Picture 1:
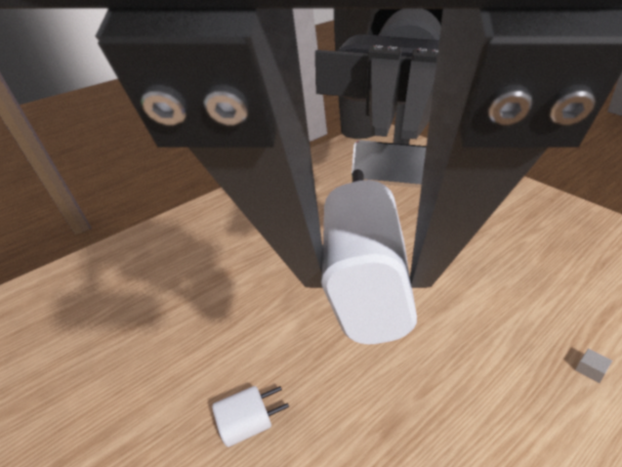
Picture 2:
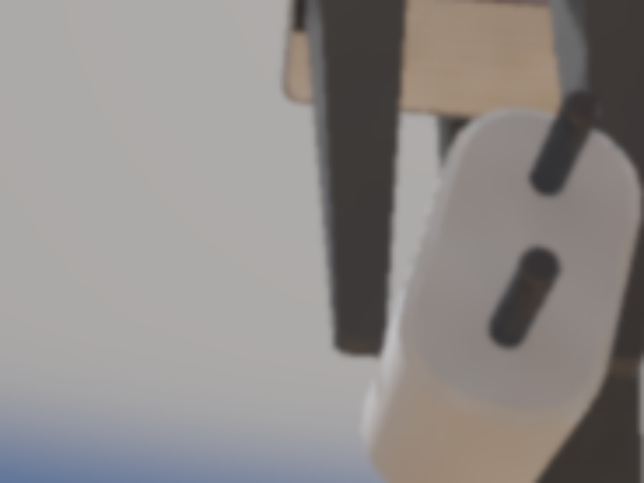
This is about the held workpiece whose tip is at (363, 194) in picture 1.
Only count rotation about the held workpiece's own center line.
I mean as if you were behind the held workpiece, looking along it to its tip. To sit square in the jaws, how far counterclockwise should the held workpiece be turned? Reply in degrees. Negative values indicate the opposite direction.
-13
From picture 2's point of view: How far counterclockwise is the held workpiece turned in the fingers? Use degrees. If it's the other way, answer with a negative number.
-13
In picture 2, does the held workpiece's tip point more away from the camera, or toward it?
Toward
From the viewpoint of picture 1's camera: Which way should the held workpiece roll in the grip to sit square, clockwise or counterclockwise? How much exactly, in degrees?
13° clockwise
